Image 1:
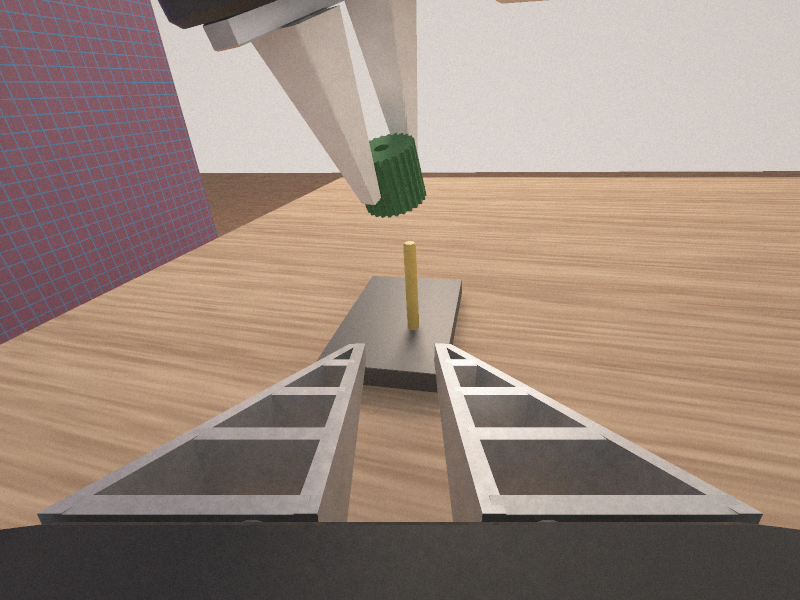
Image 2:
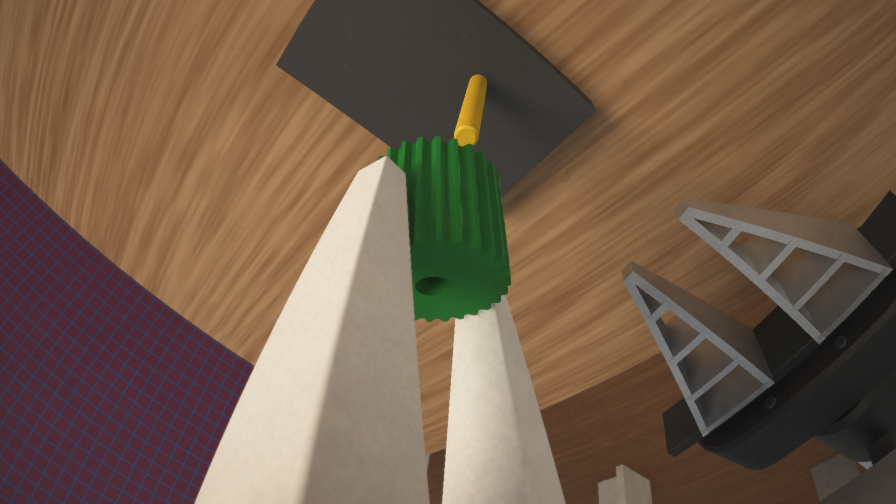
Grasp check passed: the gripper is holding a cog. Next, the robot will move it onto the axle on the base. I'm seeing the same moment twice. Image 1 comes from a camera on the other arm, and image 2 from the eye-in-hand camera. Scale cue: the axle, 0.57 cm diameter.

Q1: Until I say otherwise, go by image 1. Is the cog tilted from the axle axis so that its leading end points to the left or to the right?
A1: Right
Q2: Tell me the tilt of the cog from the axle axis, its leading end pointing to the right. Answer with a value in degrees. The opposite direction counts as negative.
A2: +10.9
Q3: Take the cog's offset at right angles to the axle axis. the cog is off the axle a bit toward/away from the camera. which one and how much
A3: away, 3.0 mm
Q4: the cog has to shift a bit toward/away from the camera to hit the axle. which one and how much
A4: toward, 3.0 mm
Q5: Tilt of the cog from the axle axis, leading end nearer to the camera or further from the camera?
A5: Further
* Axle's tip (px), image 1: (409, 242)
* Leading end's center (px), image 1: (396, 200)
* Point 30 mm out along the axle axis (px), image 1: (406, 172)
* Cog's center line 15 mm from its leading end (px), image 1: (387, 167)
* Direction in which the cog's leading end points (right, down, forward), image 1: [0.24, 0.71, 0.66]
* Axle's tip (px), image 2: (465, 137)
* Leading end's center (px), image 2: (433, 186)
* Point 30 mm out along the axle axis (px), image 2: (450, 207)
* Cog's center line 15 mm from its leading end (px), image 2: (433, 247)
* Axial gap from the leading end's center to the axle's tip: 18.2 mm
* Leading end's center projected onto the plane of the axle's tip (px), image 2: (445, 148)
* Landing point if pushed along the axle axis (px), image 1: (398, 241)
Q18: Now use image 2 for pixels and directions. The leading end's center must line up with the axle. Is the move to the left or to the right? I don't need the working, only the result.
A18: Right
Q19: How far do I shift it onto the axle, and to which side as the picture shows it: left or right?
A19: 3.9 mm to the right
